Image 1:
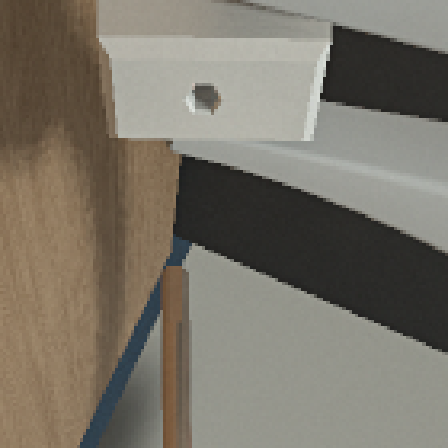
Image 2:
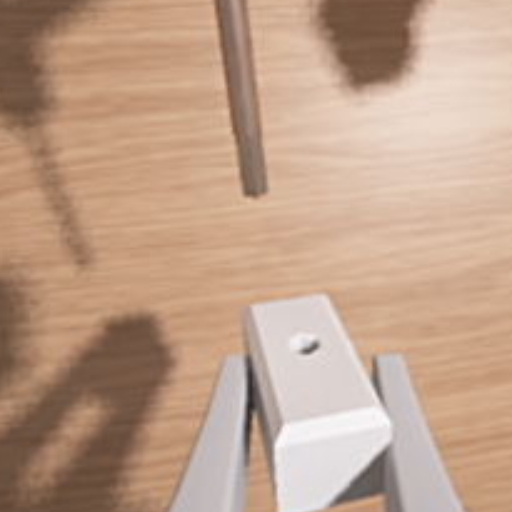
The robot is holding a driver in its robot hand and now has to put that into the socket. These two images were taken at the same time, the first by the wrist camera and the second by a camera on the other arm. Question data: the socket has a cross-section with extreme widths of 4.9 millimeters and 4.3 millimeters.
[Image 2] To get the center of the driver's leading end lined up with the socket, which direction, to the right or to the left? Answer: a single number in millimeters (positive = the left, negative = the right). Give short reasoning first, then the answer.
Tip at [255, 193], socket at [304, 343]
Gap along the axis ≈ 26.7 mm
Pushed straight in, it lands at [264, 335]
Its miss has a component of 39.3 px to the left
Scale that way ≈ 5.83 px/mm
Offset = 39.3 / 5.83 = 6.7 mm
=> -6.7
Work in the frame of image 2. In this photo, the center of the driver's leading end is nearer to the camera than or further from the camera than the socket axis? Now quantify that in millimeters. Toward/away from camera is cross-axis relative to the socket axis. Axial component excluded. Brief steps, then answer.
Image 2: tip at [255, 193], socket at [304, 343]
Image 1: tip at [175, 271], socket at [203, 99]
Let g be the gap along the axis, d the offset away from image 2's camera, and s the offset to the right in image 2
s ≈ -6.7 mm
In image 2 it looks 23.0 mm out along the axis: 0.8 g + 0.61 d + 0.03 s = 23.0
In image 1 it looks -4.5 mm across the axis (right is positive): -0.98 d + 0.2 s = -4.5
Solving: g = 26.5 mm, d = 3.2 mm
=> Further, 3.2 mm
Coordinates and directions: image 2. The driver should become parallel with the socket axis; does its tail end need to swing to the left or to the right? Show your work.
Tip at [255, 193]
20 mm back along its center line: [238, 63]
If it were straight, that would be at [246, 62]
The difference has a component of 7.9 px to the left
At about 7.15 px/mm, that's 7.9 / 7.15 = 1.1 mm
Its tail end leans asin(1.1 / 20) = 3° that way, so its tip points to the right
=> Right
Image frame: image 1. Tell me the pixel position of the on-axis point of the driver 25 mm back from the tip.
[176, 418]
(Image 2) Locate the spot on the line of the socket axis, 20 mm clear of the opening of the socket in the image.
[301, 238]
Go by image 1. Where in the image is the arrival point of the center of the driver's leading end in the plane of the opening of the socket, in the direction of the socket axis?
[176, 133]
